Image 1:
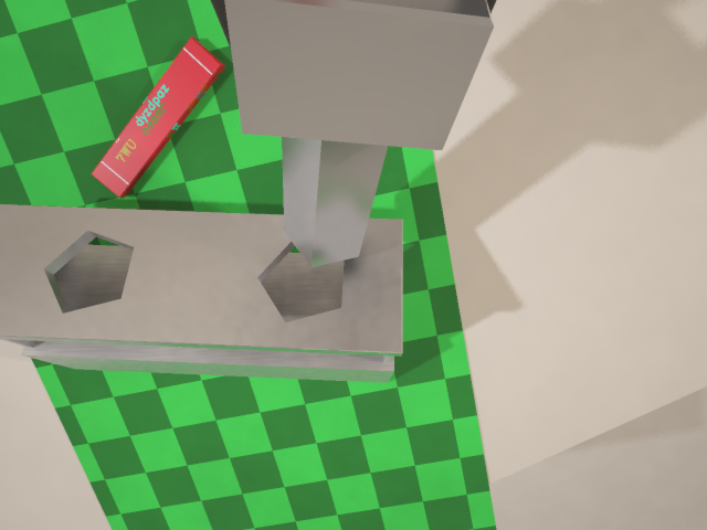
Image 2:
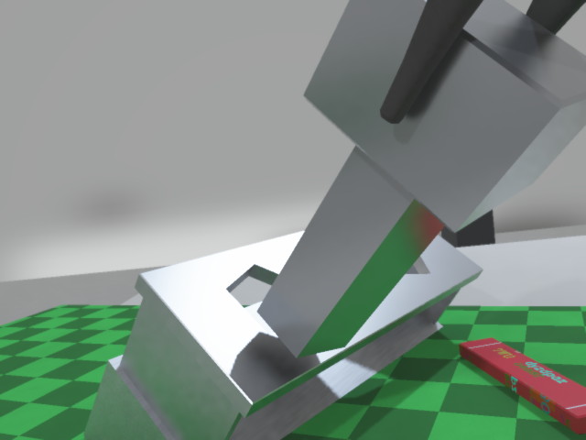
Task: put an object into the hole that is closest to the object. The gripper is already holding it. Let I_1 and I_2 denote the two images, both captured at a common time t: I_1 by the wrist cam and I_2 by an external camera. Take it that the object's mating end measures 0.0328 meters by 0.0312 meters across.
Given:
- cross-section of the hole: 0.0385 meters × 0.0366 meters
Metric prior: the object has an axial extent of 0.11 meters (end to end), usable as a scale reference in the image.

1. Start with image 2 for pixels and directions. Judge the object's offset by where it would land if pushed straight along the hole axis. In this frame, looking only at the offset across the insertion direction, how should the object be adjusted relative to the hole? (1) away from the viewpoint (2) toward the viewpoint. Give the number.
1
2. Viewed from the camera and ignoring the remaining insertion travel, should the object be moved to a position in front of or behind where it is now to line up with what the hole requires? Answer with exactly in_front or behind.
behind
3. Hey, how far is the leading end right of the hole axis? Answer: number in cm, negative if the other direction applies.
+1.18
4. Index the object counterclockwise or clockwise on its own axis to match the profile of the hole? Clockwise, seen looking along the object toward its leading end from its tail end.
clockwise
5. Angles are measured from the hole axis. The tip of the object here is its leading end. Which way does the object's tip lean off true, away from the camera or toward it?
Away
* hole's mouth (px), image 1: (304, 279)
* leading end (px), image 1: (325, 234)
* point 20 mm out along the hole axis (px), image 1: (299, 261)
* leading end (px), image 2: (303, 317)
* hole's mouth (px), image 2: (275, 298)
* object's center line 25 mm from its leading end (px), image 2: (335, 271)
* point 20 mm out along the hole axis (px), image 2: (296, 258)
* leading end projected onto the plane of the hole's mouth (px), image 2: (292, 336)
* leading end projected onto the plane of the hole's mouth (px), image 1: (326, 243)
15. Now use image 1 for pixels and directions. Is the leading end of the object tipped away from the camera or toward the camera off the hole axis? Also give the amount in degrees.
toward, 5.5°
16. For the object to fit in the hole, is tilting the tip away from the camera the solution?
Yes
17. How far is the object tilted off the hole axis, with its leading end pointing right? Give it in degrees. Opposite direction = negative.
-8.5
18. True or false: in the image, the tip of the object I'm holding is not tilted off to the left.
False
